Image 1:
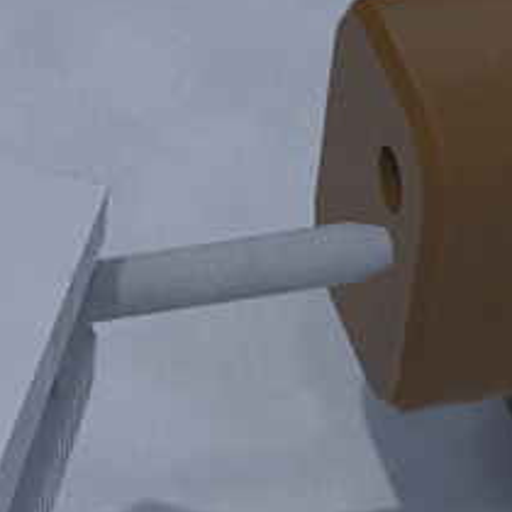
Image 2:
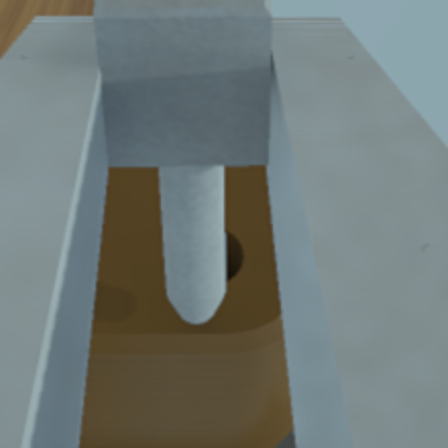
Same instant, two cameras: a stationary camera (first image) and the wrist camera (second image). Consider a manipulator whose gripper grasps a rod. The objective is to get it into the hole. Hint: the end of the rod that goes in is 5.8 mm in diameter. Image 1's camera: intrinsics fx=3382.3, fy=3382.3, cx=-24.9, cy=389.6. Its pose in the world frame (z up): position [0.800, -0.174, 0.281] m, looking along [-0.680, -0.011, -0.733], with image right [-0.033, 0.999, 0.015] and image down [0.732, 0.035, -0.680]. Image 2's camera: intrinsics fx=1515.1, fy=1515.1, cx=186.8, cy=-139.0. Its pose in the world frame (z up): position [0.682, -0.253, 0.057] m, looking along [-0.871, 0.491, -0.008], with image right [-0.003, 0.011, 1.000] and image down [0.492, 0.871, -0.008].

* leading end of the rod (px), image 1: (386, 246)
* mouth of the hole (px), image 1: (390, 179)
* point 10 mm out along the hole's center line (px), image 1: (290, 195)
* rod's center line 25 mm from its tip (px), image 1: (129, 286)
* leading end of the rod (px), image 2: (196, 306)
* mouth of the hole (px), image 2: (211, 255)
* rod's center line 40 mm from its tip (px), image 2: (186, 51)
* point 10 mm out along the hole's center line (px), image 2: (211, 203)
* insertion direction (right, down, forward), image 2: [0.01, 0.71, 0.70]
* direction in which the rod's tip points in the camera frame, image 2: [0.02, 0.73, 0.69]
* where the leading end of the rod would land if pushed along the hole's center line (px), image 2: (196, 318)
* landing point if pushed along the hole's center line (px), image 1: (412, 242)
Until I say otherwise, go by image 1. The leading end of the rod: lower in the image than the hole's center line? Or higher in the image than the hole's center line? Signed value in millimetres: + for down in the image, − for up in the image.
6.3
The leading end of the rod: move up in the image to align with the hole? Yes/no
yes
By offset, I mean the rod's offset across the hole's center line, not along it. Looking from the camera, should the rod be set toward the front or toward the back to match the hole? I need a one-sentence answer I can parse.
It should be set toward the back.
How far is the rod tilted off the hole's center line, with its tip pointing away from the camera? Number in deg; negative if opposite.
-1
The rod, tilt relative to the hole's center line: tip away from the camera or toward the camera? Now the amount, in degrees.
toward, 1°
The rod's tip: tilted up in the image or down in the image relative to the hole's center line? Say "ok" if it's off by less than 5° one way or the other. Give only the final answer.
ok
